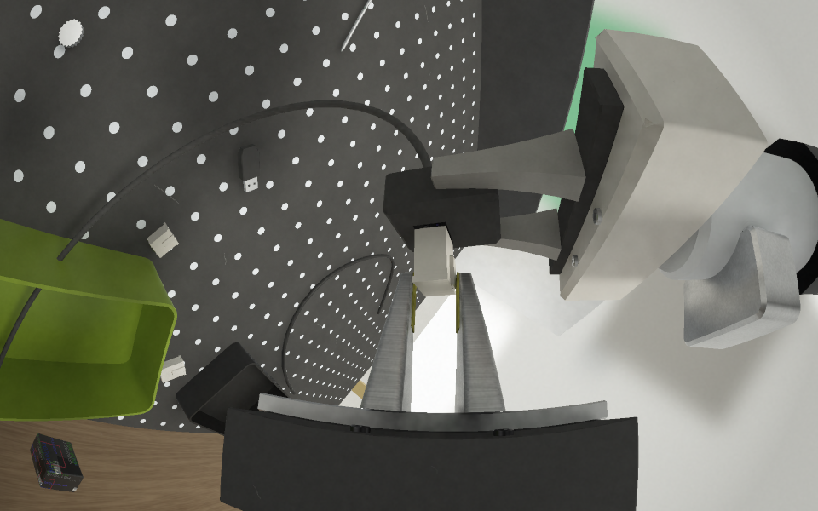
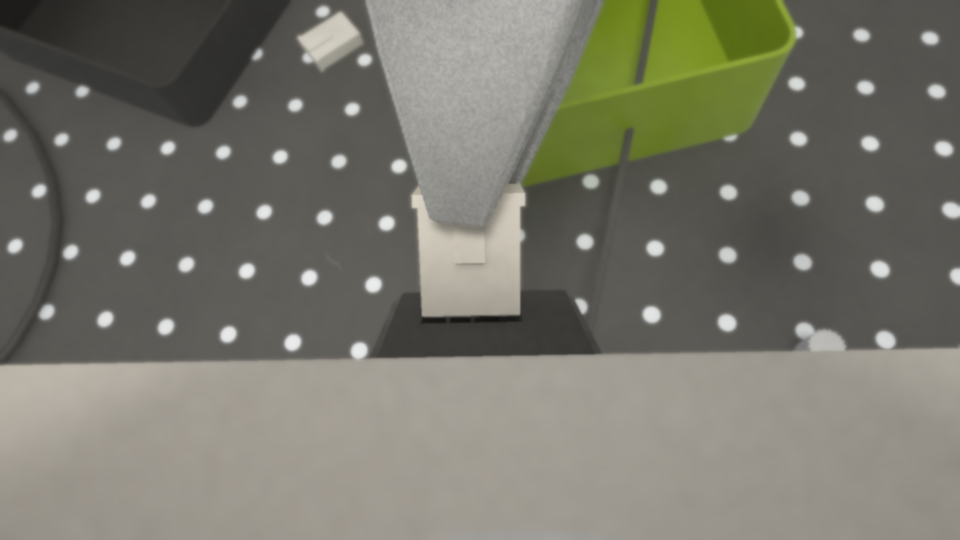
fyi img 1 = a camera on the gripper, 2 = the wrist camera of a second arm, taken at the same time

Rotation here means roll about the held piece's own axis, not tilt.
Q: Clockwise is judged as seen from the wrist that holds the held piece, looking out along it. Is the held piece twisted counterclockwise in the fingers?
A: yes
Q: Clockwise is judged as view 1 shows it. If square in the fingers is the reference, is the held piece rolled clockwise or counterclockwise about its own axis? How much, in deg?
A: counterclockwise, 12 degrees
